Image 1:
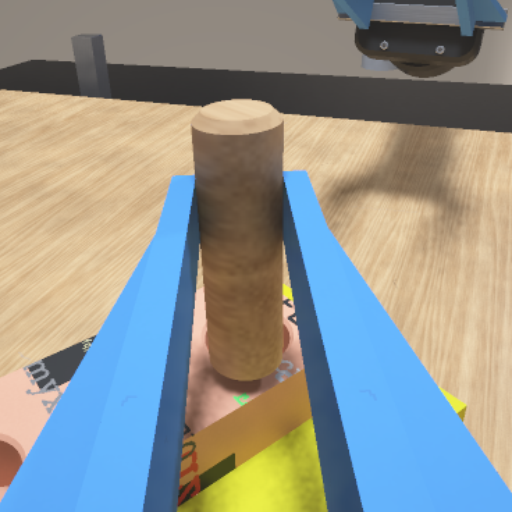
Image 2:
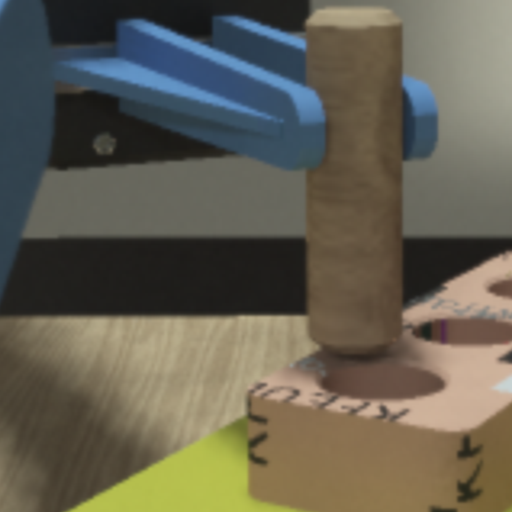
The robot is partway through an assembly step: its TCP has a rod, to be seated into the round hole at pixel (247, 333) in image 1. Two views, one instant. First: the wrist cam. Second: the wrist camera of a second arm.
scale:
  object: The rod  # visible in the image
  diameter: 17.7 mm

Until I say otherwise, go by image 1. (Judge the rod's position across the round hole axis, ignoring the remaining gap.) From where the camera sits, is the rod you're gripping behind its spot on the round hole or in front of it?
In front
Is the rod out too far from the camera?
No
